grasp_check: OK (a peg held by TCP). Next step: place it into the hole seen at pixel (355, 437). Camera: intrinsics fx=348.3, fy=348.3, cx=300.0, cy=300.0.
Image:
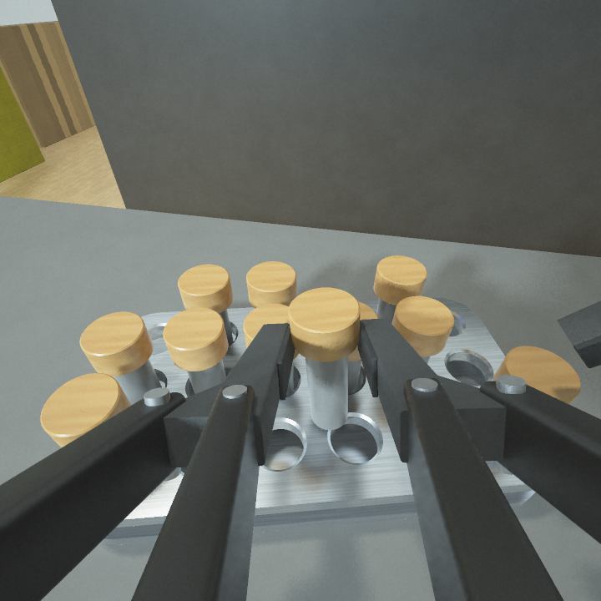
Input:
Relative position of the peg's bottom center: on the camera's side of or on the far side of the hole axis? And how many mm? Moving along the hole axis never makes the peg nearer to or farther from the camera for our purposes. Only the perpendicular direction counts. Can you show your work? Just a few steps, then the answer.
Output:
Bottom at [329, 413], hole at [355, 437]
Gap along the axis ≈ 2.0 mm
Pushed straight in, it lands at [329, 416]
Its miss has a component of 15.3 px away from the camera
Scale that way ≈ 2.31 px/mm
Offset = 15.3 / 2.31 = 6.6 mm
=> 6.6 mm to the far side
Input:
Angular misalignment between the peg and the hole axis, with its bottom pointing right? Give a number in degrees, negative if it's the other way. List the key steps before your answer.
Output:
Bottom at [329, 413]
50 mm back along its center line: [324, 319]
If it were straight, that would be at [338, 327]
The difference has a component of 15.0 px left
At about 3.2 px/mm, that's 15.0 / 3.2 = 4.7 mm
Its tail end leans asin(4.7 / 50) = 5° that way, so its bottom points right
=> 5
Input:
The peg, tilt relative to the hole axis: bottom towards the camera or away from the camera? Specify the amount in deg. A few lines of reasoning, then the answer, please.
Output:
If it were straight, the peg would be seen about 31° from end-on
It's seen about 34° from end-on
Its tail end leans 34 - 31 = 3° away from the camera, so its bottom points towards the camera
=> 3 degrees towards
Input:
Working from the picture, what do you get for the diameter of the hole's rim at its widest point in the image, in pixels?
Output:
51
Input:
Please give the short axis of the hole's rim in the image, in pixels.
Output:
45
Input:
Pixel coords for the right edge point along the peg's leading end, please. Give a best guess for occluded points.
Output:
[347, 416]
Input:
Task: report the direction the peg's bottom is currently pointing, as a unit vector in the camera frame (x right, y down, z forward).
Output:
[0.08, 0.79, 0.61]
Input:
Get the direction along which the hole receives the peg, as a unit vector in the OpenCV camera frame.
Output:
[0.00, 0.75, 0.66]
